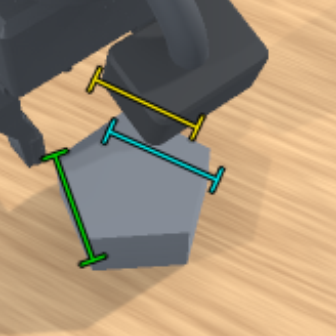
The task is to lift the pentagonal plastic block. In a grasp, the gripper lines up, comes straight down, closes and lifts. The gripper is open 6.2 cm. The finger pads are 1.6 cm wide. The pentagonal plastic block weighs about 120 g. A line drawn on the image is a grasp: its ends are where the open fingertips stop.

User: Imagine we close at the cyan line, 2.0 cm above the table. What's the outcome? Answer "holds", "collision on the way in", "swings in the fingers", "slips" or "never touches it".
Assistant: holds
